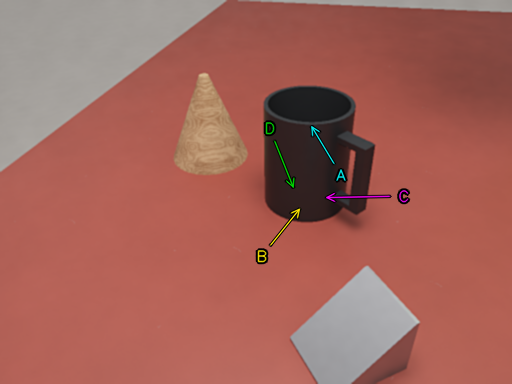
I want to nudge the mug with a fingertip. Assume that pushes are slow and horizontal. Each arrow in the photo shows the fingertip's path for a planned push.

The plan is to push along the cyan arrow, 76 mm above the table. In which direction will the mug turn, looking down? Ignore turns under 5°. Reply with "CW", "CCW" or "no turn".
no turn
